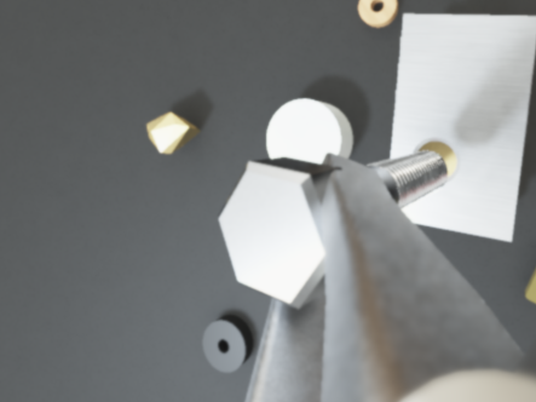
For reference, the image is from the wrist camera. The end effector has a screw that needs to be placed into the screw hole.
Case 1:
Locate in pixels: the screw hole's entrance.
[435, 161]
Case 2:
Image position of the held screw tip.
[428, 171]
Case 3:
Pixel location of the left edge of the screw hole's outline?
[415, 159]
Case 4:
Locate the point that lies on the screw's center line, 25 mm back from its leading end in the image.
[408, 179]
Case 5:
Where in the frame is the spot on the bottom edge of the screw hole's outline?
[434, 181]
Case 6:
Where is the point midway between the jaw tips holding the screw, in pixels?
[328, 214]
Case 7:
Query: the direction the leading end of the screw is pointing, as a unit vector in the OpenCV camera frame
[0.53, -0.02, 0.85]
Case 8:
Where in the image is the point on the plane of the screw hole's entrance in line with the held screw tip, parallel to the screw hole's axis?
[436, 161]
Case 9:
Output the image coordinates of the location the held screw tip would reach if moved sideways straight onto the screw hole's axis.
[427, 171]
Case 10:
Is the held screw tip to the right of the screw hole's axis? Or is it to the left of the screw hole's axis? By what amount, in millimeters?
0.4 mm right
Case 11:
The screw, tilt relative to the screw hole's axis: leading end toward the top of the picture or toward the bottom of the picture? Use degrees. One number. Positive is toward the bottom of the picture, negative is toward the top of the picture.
+3
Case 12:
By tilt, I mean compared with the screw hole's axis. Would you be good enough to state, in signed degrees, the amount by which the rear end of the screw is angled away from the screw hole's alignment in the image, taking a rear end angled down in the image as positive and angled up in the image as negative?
-3°
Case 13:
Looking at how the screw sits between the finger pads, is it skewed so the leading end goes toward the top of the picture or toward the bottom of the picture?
Up
